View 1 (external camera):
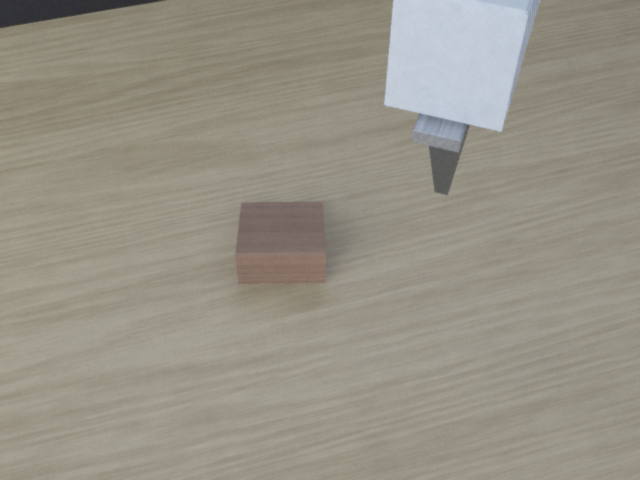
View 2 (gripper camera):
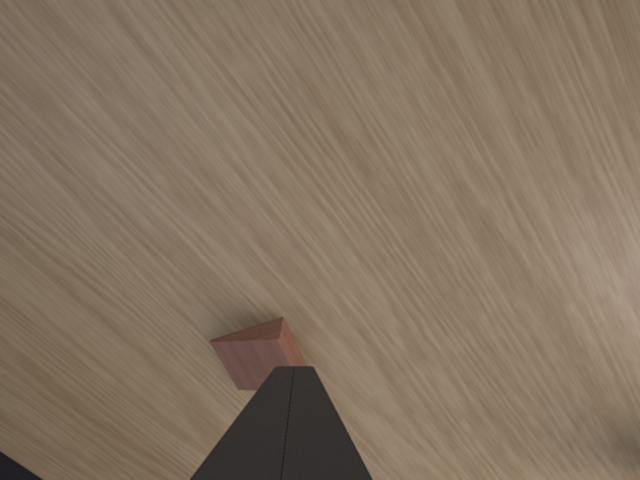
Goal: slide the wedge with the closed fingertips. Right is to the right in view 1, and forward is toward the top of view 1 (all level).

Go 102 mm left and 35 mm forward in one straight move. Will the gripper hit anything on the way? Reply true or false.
false
